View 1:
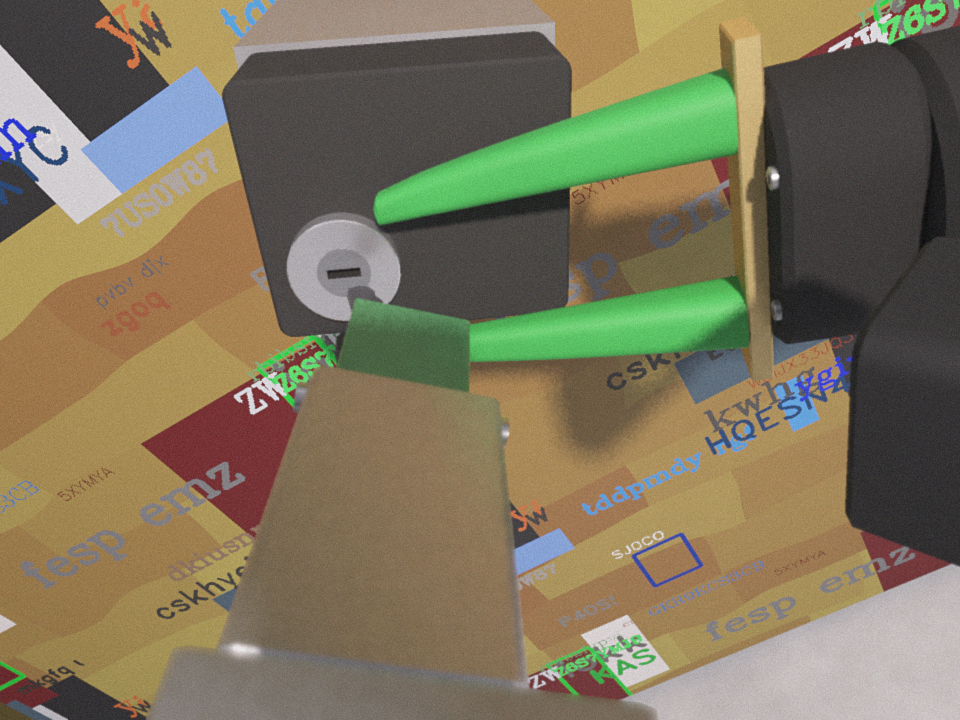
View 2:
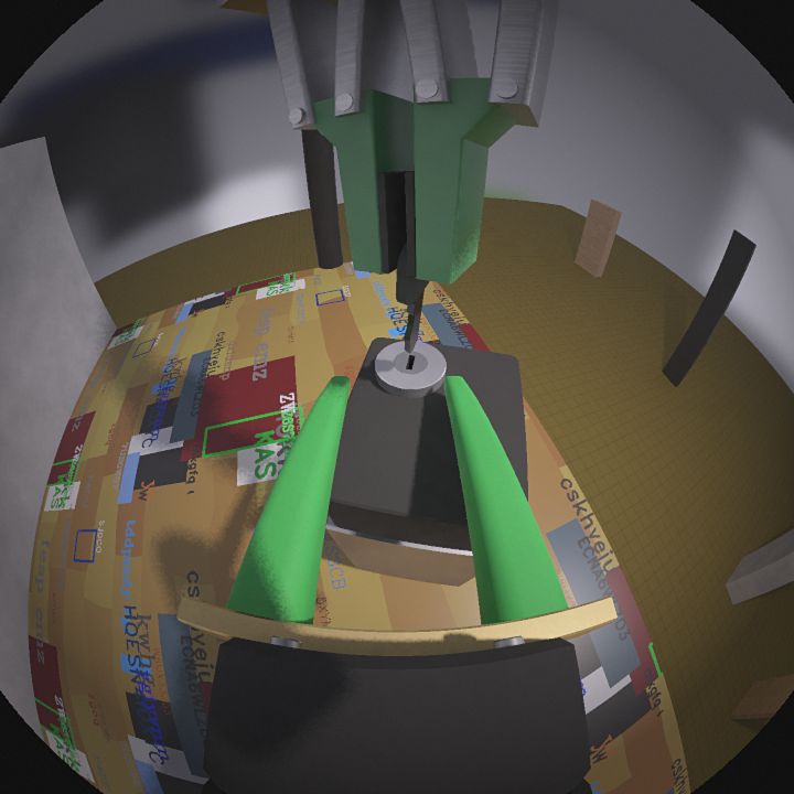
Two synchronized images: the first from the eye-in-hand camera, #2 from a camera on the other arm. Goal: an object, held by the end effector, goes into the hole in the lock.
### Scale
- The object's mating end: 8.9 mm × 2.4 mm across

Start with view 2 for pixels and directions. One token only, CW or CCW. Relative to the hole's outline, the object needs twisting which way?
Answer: CCW
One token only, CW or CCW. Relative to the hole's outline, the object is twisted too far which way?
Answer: CW
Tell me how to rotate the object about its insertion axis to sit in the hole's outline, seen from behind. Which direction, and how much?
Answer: Counterclockwise, 16.4 degrees
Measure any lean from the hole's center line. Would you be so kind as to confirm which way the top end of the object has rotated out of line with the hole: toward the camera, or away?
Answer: Toward
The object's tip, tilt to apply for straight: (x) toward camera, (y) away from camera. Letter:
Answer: x
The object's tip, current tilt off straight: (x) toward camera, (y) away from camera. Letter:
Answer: y
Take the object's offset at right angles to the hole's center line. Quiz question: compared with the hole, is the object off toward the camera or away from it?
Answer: Toward it
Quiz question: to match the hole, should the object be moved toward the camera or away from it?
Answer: Away from it
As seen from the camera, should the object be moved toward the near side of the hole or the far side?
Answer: far
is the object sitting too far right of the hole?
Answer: no
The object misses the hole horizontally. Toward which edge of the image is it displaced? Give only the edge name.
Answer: left
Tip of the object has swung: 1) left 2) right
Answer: 1
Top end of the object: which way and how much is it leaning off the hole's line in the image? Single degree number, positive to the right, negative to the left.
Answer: 3.2°
